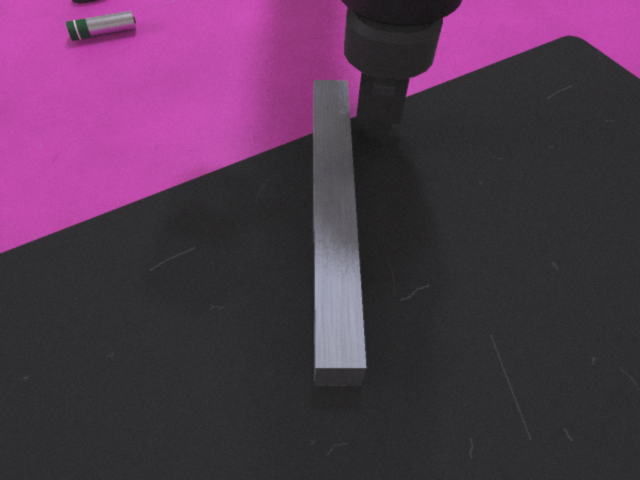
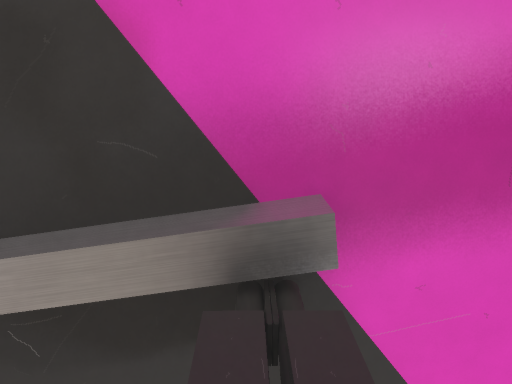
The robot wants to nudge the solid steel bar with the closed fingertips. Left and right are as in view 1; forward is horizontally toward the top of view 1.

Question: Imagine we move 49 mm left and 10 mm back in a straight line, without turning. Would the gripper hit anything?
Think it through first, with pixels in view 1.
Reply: Path of the gripper's tip: (376, 125) to (304, 134)
Height above the table: 9 mm to 9 mm
After 6 mm, a finger hits the solid steel bar at (350, 126).
Answer: Yes.
